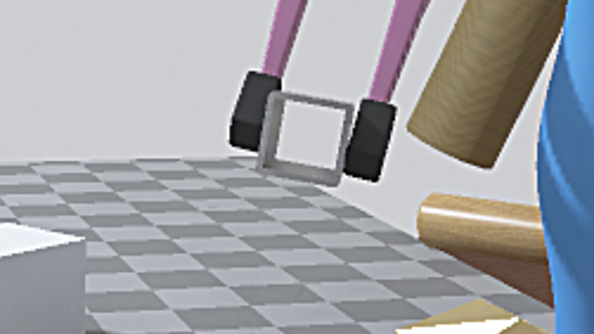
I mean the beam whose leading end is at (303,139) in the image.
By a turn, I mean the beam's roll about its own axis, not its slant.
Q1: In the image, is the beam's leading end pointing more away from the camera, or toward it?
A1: Toward

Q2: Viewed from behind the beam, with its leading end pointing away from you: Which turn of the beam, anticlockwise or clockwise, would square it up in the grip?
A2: Anticlockwise
